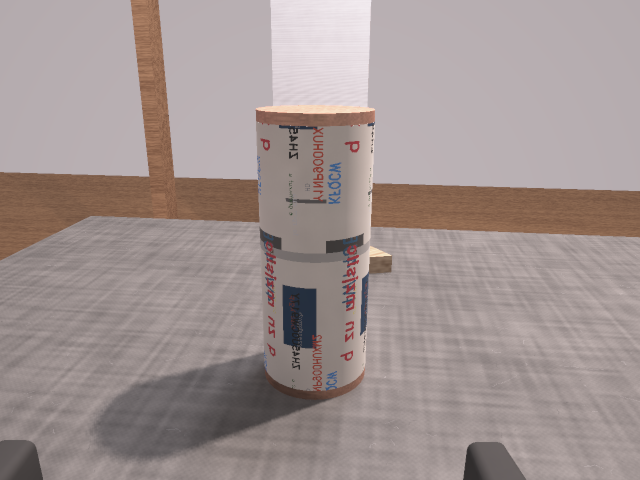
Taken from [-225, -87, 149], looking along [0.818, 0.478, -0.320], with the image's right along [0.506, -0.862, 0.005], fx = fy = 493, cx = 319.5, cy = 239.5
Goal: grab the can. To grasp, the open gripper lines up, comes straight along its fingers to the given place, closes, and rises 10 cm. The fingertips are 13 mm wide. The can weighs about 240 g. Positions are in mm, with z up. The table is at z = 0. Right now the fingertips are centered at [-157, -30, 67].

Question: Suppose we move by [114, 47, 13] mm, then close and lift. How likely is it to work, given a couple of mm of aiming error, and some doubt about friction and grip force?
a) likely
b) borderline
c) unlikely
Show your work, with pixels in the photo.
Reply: Open fingertips: [219, 236] and [430, 237]
Their height above the table: 80 mm
Way in: clear.
The fingers overlap it by 9 mm from their tips.
They meet a corner or a slope.
That's too steep for friction to hold.
Answer: c
